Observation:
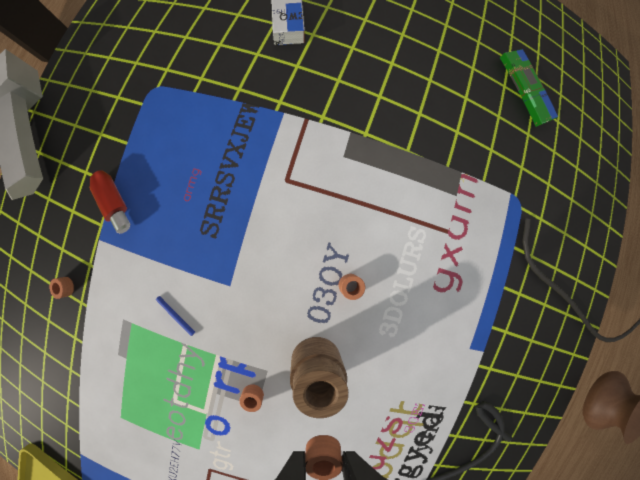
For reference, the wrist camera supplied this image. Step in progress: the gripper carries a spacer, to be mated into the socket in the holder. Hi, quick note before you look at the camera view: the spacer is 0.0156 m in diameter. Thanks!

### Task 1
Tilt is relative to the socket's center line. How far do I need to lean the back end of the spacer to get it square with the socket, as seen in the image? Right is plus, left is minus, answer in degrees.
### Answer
4°
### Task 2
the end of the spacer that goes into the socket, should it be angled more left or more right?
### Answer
left
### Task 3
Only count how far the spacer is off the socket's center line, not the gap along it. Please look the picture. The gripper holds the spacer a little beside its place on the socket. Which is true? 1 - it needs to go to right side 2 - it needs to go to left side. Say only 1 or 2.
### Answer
1
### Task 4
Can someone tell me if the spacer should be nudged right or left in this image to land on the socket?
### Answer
It should be nudged right.
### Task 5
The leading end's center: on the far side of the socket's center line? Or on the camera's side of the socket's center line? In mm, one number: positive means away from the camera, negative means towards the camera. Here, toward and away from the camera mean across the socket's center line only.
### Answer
9.3
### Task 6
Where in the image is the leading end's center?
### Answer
(323, 447)
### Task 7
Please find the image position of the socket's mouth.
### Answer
(320, 395)
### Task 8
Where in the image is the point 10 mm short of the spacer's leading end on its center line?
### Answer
(323, 461)
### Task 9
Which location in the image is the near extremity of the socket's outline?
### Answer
(319, 382)
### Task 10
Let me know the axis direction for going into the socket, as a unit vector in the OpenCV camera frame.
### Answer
[-0.06, 0.00, 1.00]
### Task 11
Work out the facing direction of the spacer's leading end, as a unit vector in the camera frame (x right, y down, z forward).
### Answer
[0.00, -0.06, 1.00]
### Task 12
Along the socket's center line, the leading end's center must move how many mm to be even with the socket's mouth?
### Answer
36.2 mm
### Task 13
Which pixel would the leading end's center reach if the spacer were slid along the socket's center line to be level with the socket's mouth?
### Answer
(318, 410)
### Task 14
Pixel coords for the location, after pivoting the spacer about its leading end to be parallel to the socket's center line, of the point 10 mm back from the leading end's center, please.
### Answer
(324, 460)
